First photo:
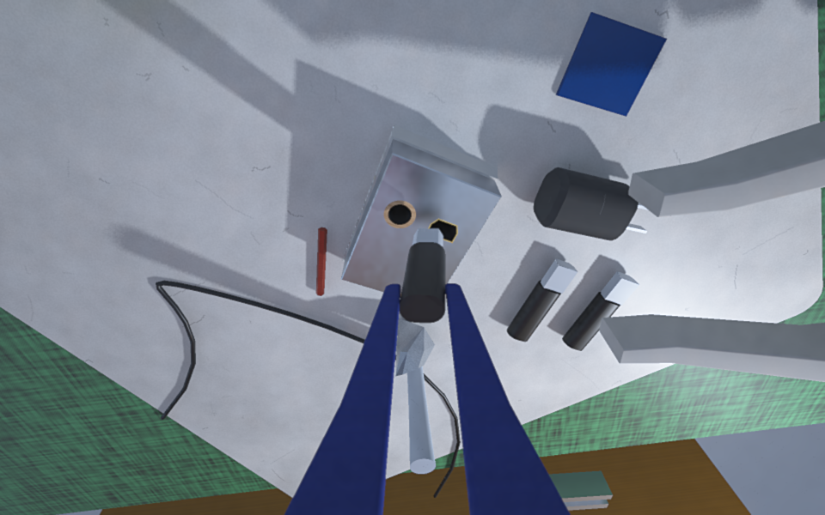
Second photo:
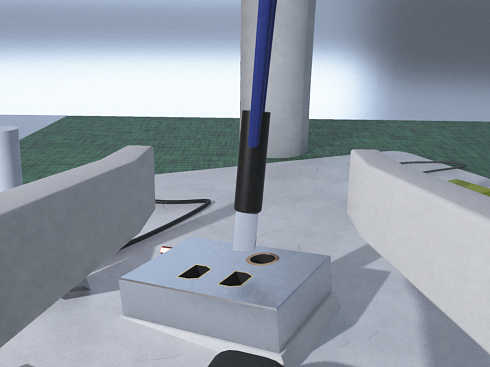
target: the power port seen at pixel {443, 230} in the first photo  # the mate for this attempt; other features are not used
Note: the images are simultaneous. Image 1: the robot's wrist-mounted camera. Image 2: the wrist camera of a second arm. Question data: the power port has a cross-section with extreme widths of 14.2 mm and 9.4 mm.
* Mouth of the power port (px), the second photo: (236, 279)
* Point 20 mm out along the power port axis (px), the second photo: (233, 234)
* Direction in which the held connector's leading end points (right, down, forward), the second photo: [-0.08, 0.98, 0.17]
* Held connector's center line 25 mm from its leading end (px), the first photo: (426, 262)
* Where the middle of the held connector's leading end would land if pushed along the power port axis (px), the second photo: (246, 271)
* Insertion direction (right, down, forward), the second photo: [0.07, 0.97, 0.24]
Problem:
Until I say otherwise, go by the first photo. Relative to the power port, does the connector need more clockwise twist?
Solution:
Yes.
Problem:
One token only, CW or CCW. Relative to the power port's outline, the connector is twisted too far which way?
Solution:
CCW
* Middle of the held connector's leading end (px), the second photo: (244, 247)
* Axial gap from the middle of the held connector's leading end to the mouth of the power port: 11 mm
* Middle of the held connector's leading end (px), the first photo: (428, 236)
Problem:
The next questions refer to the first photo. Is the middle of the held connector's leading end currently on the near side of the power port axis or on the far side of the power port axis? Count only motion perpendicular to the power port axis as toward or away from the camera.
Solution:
Near side
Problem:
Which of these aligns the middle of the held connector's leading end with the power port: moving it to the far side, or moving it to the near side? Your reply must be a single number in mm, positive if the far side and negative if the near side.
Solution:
4
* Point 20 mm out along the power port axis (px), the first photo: (447, 253)
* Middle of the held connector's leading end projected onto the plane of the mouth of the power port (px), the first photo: (427, 225)
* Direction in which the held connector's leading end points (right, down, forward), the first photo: [0.07, -0.47, 0.88]
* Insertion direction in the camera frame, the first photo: [-0.02, -0.59, 0.81]
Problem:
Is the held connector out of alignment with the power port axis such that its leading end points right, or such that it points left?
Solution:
Right
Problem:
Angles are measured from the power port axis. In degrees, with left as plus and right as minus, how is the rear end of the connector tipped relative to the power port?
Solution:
+4°
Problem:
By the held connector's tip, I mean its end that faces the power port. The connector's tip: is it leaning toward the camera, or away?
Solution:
away
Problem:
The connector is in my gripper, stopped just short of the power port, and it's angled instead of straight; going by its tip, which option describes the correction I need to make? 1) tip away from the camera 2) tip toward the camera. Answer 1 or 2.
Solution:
2
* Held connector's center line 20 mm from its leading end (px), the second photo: (248, 202)
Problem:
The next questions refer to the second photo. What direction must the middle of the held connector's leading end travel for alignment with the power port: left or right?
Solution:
Left
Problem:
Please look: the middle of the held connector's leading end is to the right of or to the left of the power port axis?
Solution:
Right
